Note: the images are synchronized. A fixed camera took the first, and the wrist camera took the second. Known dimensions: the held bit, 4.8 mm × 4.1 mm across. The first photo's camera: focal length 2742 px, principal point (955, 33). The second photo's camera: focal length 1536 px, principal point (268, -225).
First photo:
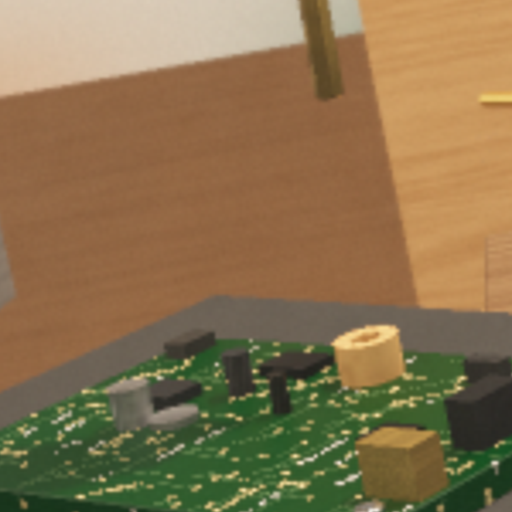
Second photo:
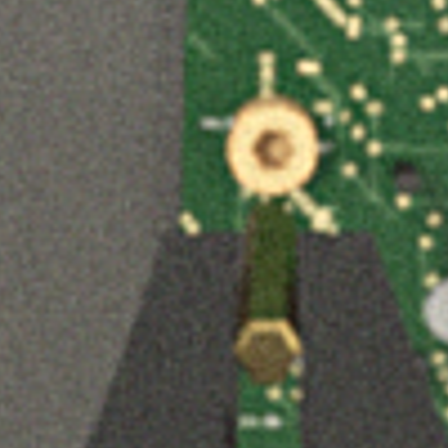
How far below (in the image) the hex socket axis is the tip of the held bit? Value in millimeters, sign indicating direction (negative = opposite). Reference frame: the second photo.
-3.0

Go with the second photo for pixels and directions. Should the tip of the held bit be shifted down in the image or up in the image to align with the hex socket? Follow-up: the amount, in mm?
3.0 mm down

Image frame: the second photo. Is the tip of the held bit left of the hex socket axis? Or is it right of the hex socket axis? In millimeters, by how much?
0.0 mm

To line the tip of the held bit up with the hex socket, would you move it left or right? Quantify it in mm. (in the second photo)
0.0 mm

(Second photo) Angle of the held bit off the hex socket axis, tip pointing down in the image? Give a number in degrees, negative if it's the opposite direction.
2.2

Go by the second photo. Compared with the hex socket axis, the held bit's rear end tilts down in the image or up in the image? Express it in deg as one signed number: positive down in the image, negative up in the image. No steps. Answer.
-2.2
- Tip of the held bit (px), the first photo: (329, 96)
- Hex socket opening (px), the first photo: (365, 337)
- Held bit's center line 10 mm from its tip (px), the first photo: (319, 35)
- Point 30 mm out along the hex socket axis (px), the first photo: (328, 160)
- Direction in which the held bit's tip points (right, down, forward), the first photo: [0.11, 0.97, 0.23]
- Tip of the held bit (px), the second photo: (271, 220)
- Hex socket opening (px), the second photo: (272, 150)
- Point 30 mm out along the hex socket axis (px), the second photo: (271, 220)
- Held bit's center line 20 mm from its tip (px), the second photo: (269, 280)
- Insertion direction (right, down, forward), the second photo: [0.01, 0.01, 1.00]
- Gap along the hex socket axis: 40.6 mm
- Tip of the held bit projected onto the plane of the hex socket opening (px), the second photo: (272, 125)
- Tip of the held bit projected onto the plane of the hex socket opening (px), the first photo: (379, 337)

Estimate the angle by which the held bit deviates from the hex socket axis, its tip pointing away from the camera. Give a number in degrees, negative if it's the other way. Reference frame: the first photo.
1.4
